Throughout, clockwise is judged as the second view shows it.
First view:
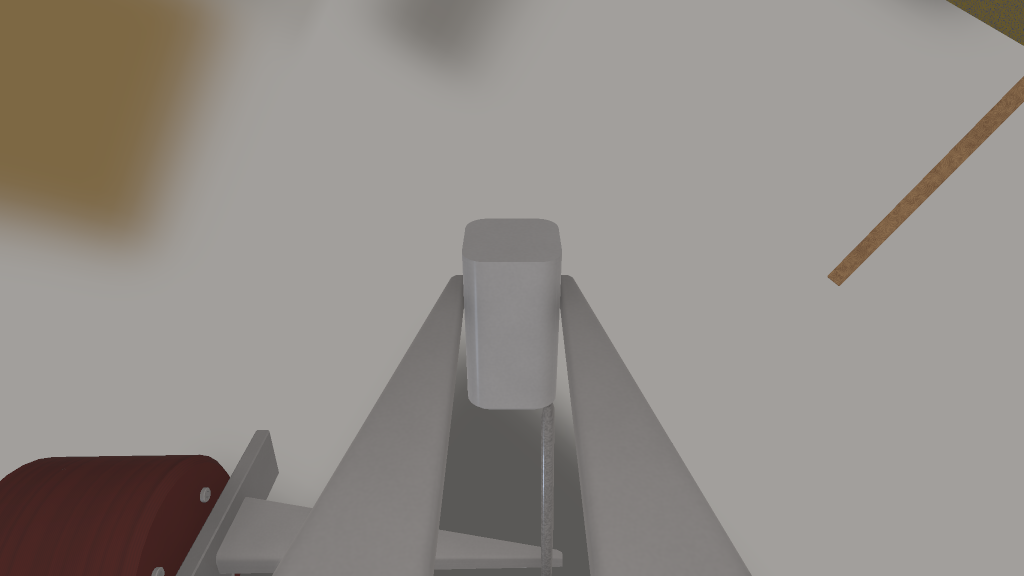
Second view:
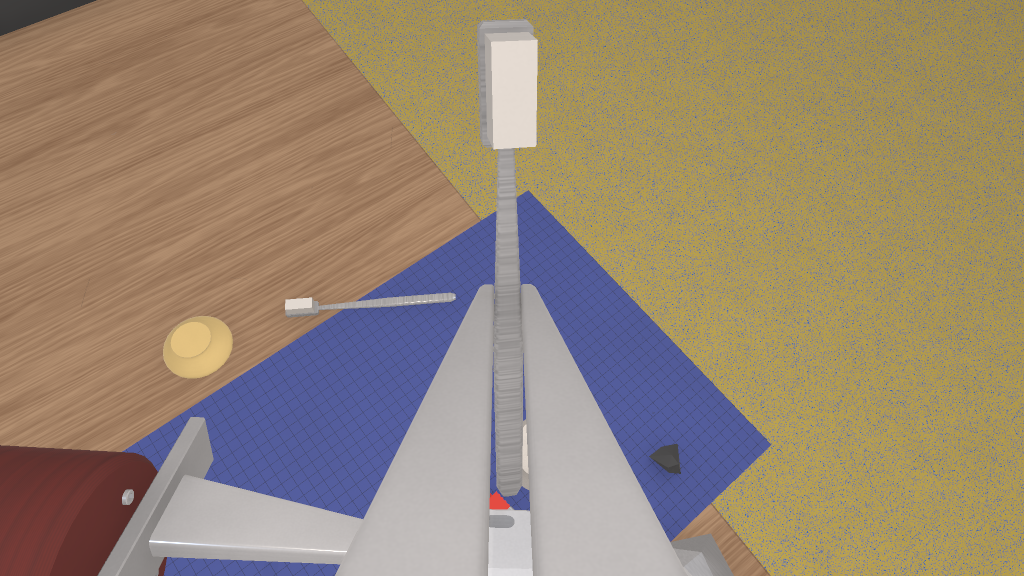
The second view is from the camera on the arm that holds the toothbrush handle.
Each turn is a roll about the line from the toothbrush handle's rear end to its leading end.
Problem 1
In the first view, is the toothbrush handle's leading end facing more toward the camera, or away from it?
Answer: toward
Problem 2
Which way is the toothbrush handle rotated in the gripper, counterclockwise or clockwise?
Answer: counterclockwise
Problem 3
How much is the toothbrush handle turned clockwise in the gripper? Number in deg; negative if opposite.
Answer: -9.5
